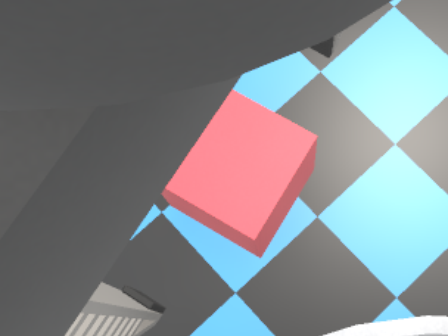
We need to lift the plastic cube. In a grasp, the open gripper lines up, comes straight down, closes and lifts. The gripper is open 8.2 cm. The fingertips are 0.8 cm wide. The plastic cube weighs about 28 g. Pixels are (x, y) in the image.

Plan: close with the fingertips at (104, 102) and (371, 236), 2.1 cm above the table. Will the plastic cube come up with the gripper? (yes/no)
yes
